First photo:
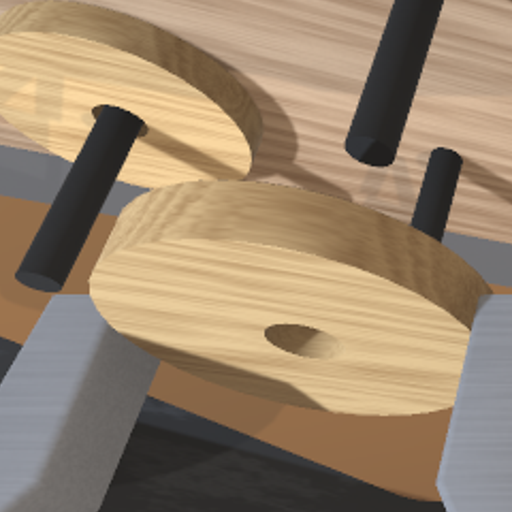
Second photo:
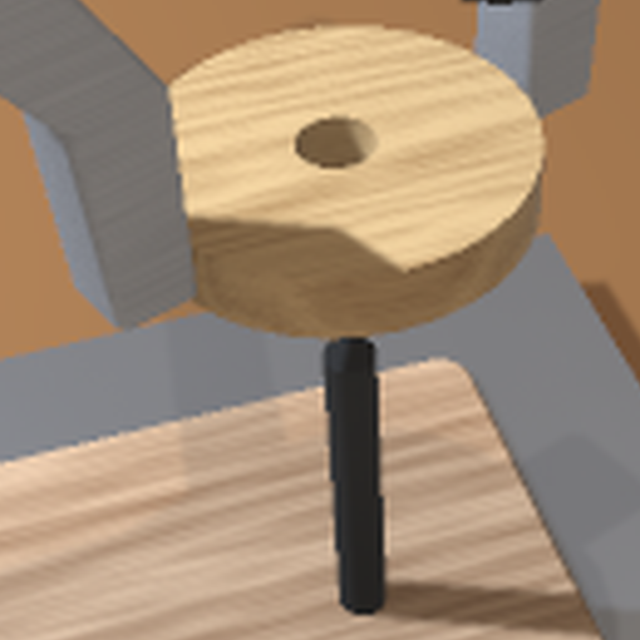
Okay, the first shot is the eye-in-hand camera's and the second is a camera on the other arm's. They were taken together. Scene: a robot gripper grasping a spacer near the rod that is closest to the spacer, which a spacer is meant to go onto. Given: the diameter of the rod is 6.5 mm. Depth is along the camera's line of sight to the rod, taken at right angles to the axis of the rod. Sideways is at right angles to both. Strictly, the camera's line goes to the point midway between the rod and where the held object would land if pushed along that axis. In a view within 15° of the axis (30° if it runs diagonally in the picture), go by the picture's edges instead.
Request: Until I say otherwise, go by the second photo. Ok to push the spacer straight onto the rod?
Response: Yes. It's lined up and straight, so guide it straight on.
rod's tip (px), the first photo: [369, 151]
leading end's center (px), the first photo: [323, 287]
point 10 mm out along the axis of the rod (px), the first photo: [350, 208]
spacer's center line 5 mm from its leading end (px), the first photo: [312, 320]
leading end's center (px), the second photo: [339, 202]
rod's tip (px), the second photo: [349, 353]
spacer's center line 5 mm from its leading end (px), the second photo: [337, 166]
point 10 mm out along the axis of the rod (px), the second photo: [346, 290]
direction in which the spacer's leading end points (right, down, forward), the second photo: [0.05, 0.73, 0.68]
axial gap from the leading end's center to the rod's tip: 22.9 mm
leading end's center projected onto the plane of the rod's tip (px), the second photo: [348, 354]
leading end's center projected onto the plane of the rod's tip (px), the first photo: [368, 151]
